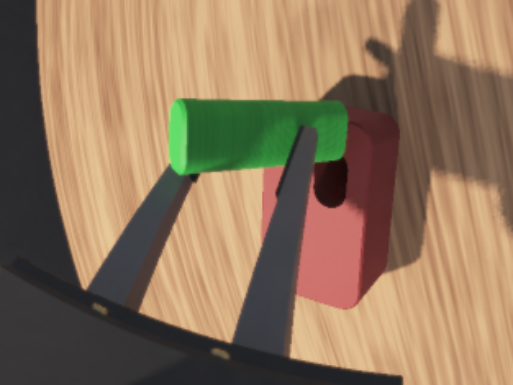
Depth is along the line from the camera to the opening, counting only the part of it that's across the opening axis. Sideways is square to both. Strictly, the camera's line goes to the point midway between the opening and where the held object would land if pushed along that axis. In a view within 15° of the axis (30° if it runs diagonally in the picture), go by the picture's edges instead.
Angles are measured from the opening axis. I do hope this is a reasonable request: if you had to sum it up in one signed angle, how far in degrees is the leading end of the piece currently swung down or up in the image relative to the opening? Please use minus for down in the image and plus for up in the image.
-12°
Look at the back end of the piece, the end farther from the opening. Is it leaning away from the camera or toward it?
Away
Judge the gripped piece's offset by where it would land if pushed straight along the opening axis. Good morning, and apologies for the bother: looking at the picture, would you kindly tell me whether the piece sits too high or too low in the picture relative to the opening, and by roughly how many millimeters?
Too high, by 16.9 mm
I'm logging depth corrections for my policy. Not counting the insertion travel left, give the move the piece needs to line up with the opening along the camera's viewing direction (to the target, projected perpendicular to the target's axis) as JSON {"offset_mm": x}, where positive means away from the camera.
{"offset_mm": 13.3}
